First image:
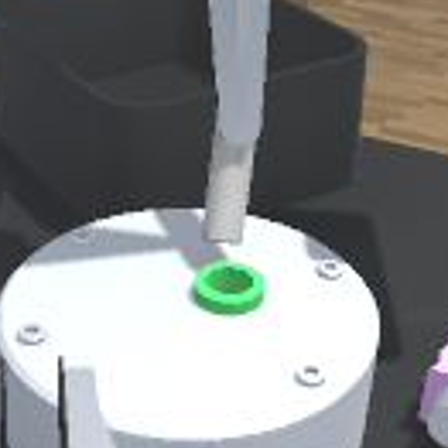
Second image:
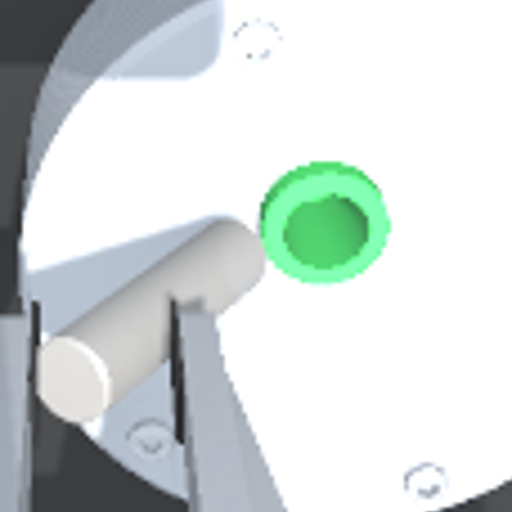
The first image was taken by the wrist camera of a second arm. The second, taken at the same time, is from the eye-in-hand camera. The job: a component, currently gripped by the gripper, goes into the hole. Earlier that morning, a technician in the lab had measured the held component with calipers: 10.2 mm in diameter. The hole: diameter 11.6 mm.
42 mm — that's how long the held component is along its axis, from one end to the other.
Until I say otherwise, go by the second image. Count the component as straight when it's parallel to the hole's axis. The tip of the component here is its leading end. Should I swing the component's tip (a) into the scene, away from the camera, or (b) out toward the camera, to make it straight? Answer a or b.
b
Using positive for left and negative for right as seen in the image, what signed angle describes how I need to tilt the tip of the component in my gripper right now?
28°
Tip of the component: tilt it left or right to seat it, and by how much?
Left by 28°
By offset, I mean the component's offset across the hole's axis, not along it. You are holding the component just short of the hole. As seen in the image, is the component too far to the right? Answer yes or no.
No
